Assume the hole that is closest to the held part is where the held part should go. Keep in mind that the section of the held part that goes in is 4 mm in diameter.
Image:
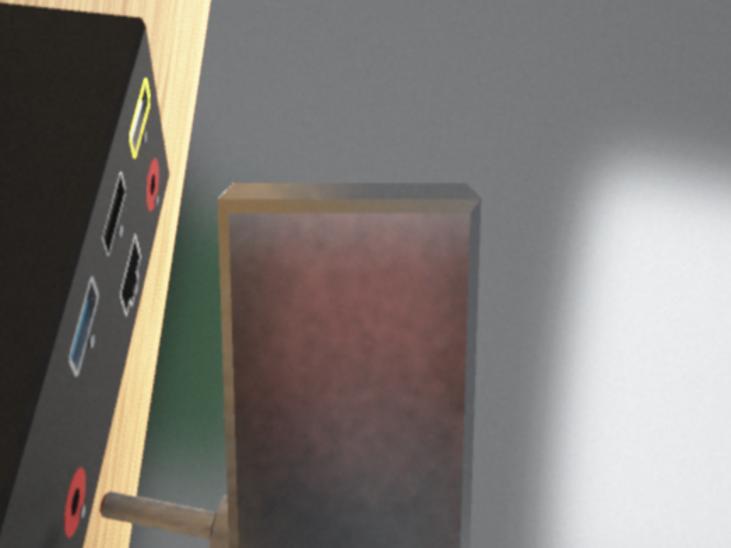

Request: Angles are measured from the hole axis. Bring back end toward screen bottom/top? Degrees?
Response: Toward screen top, 6°
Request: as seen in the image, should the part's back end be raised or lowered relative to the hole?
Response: it should be raised.
